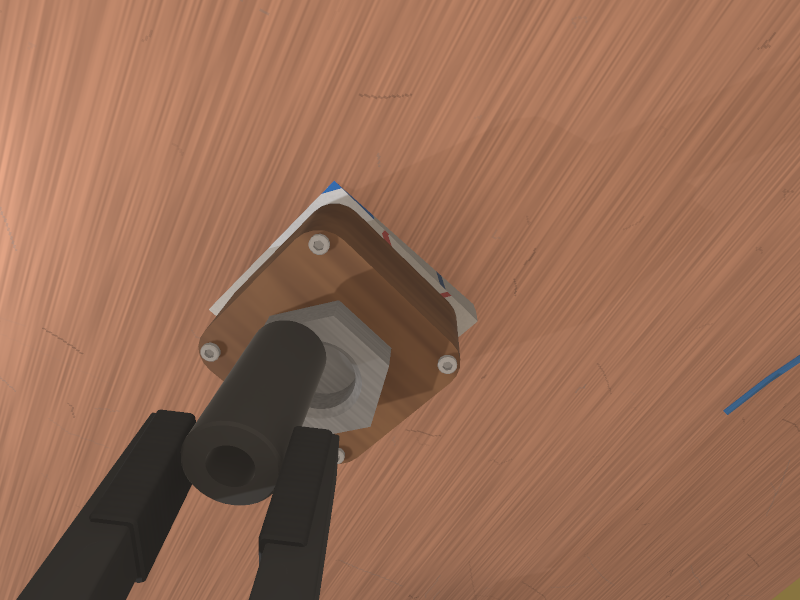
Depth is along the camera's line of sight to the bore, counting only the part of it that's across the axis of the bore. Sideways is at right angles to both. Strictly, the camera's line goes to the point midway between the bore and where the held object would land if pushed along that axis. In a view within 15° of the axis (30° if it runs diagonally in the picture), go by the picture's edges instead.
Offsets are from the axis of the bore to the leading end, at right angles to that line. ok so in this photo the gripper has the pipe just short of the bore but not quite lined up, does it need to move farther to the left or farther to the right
farther to the right
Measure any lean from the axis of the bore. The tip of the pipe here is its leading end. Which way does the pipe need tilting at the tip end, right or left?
Left
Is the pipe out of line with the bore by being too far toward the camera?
Yes
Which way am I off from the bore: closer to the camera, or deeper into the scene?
Closer to the camera.
